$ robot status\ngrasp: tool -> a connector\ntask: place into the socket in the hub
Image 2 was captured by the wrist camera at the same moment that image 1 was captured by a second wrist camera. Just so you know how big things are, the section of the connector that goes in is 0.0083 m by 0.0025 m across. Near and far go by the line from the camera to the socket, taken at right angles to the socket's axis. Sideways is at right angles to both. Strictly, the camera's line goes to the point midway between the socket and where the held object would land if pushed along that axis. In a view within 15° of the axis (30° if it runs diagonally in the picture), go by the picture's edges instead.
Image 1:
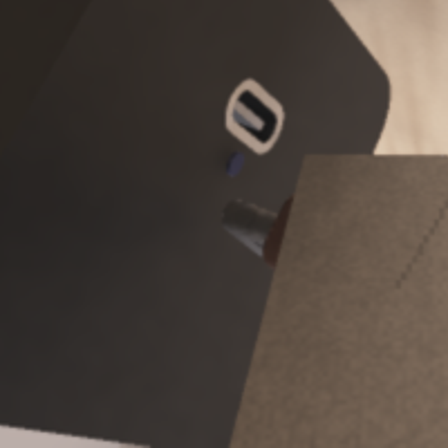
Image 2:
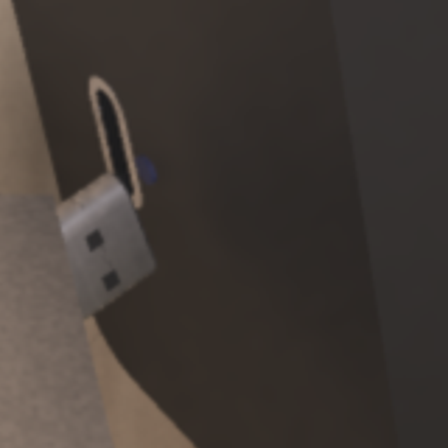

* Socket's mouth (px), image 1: (255, 117)
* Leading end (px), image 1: (247, 227)
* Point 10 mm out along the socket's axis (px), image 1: (354, 153)
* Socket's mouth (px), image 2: (115, 142)
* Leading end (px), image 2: (134, 219)
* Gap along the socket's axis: 4 mm
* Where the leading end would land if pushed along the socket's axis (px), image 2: (184, 194)
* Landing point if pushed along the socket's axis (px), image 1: (210, 211)
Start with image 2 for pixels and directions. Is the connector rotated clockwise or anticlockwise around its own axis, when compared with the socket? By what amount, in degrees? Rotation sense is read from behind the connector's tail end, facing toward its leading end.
Clockwise, 5°
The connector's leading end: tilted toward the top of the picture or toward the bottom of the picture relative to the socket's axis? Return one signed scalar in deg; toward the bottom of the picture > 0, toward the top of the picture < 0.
-8
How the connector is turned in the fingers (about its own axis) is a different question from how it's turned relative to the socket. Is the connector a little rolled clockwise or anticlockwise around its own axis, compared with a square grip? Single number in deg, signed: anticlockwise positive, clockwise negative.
19
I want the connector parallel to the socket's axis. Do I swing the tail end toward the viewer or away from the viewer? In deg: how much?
Toward, 5°
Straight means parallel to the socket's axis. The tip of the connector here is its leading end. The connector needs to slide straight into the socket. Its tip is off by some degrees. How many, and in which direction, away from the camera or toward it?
5 degrees, toward the camera.
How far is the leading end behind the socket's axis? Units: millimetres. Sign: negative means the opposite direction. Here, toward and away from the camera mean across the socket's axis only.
-7
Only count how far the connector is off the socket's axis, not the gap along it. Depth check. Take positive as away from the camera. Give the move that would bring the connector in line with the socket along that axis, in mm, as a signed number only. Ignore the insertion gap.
+7
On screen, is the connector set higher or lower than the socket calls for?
lower
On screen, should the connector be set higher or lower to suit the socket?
higher
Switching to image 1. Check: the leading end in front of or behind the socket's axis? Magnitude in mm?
In front, 1 mm
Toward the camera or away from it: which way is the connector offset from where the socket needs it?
Toward
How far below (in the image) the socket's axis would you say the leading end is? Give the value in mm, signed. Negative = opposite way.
9
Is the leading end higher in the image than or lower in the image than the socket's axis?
Lower
